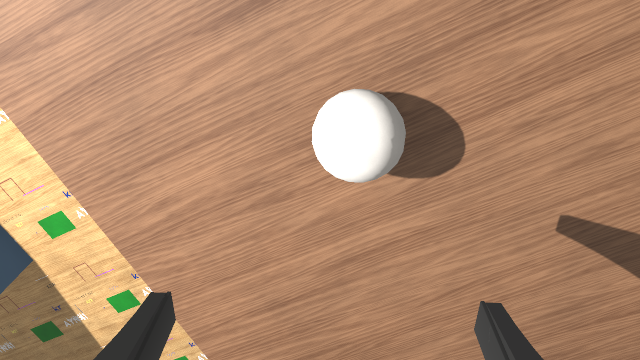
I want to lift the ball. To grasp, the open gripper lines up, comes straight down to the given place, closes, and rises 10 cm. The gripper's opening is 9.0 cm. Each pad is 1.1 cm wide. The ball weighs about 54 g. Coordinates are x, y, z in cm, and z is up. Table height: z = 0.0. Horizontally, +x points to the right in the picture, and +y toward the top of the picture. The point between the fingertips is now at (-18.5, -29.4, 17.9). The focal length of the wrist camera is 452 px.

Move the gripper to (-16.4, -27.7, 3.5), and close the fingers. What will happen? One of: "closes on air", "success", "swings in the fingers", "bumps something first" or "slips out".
slips out

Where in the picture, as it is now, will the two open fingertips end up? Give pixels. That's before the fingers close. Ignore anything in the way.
(285, 105) and (446, 109)

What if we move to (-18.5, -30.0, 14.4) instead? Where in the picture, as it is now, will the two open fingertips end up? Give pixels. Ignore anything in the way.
(205, 252) and (447, 259)

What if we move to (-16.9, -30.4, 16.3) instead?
(238, 297) and (506, 305)

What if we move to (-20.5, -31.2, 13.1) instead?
(167, 257) and (386, 263)

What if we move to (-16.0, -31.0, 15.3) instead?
(268, 290) and (517, 297)

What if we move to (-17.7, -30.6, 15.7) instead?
(221, 290) and (476, 297)
